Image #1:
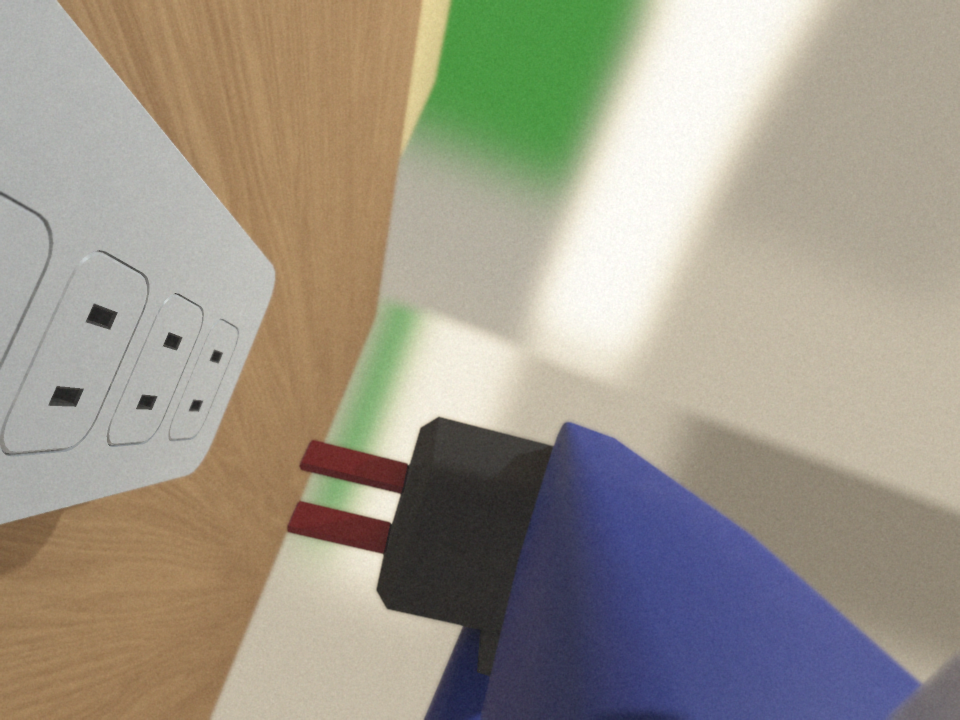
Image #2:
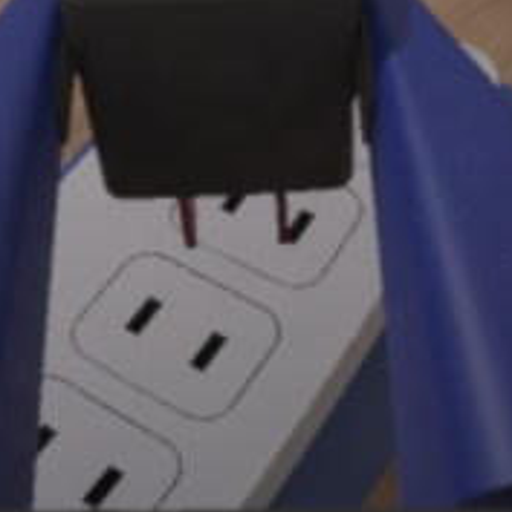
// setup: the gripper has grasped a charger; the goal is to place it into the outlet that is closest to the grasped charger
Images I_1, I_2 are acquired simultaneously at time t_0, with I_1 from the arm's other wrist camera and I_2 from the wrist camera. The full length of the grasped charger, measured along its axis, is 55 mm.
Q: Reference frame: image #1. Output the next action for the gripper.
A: Swing the charger's tail end 5° down in the image, pivoting on its tip. Twist it 32° clockwise, as seen from its tail end. Shift the charger 8 mm up in the image and 6 mm toward the camera. Then slide it straight in.
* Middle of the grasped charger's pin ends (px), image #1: (297, 485)
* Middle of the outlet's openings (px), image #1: (84, 356)
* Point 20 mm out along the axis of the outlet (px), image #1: (215, 401)
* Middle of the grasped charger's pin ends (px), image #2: (237, 230)
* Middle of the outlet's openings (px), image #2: (175, 333)
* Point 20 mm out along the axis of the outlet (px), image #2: (171, 277)
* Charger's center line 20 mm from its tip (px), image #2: (227, 142)
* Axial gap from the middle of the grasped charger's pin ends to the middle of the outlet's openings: 35 mm
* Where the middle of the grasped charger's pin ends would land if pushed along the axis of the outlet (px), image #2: (234, 336)
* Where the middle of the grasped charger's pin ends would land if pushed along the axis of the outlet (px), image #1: (76, 410)
